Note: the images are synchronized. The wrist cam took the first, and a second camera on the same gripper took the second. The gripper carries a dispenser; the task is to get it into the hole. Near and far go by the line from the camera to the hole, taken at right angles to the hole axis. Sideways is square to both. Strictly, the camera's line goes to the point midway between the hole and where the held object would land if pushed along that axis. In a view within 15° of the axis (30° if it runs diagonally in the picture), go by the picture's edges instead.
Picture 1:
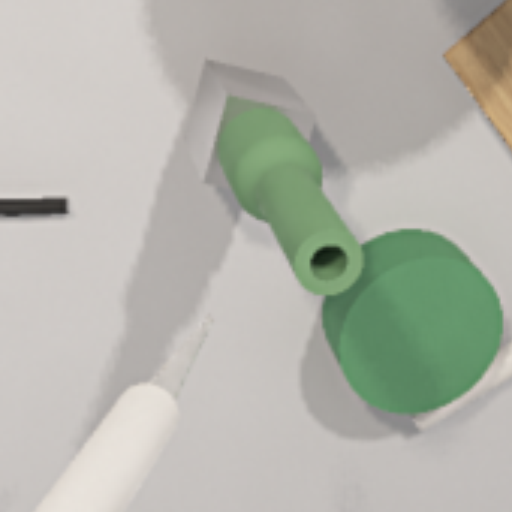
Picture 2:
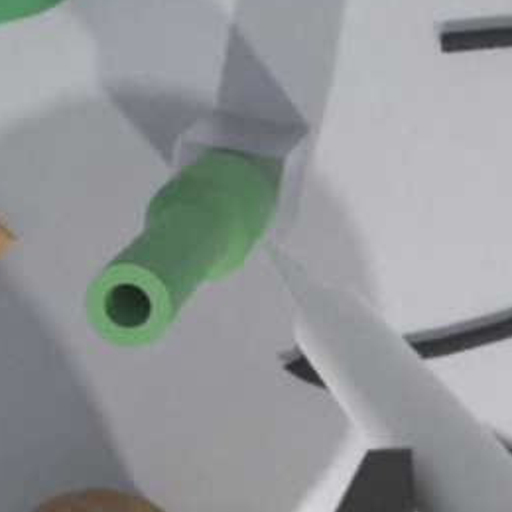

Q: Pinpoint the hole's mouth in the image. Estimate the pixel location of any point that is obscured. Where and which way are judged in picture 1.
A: (328, 262)
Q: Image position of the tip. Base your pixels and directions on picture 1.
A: (210, 318)
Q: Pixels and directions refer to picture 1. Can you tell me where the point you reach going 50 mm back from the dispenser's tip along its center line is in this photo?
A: (143, 419)
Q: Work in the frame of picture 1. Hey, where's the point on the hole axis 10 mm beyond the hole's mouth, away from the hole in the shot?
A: (339, 281)
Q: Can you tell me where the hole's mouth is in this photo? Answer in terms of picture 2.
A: (127, 305)
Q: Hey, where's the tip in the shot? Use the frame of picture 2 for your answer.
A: (263, 238)
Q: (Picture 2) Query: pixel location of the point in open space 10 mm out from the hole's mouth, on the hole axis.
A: (111, 323)
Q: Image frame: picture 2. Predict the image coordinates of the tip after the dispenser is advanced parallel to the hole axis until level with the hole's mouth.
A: (265, 236)
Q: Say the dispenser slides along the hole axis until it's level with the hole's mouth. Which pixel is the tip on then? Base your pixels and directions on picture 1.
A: (209, 315)
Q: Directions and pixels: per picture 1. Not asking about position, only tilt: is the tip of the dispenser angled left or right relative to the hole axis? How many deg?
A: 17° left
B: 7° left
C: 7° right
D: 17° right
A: D
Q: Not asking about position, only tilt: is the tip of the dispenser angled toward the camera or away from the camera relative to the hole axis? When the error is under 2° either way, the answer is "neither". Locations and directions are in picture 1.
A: Away
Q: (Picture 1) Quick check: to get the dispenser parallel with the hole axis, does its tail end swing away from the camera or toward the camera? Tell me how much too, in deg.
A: Away, 12°
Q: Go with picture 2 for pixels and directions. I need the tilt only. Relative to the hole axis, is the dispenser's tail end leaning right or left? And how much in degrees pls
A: Right, 21°
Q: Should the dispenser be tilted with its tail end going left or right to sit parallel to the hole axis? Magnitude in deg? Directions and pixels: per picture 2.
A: Left, 21°
